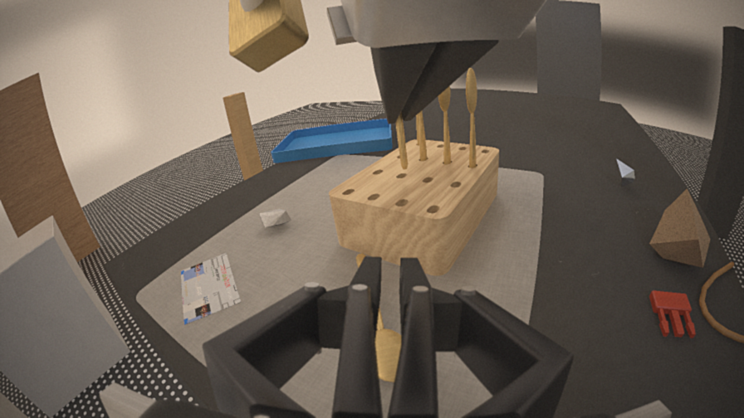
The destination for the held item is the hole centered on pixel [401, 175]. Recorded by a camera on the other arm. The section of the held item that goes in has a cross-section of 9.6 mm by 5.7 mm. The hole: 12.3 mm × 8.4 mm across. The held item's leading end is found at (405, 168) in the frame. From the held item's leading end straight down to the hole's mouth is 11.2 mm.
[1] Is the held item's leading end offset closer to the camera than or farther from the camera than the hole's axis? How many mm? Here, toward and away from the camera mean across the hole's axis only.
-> Hard to tell from this view: somewhere between 13.0 mm closer and 3.0 mm closer. A closer look or another angle would help.
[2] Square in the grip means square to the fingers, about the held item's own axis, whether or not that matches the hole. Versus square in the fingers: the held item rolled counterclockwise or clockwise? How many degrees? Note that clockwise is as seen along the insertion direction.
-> Hard to tell from this view: somewhere between 56 degrees clockwise and 14 degrees clockwise. I'd look again from closer, or from another side.
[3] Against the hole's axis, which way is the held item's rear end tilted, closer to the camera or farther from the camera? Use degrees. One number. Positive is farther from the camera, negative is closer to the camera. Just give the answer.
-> +13
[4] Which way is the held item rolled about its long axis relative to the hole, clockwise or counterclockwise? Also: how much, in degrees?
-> Can't tell exactly from this view: probably between 10 degrees counterclockwise and 53 degrees counterclockwise. A closer look or another angle would help.
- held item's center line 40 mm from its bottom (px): (399, 123)
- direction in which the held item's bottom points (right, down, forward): [0.14, 0.95, 0.27]
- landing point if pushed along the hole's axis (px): (406, 180)
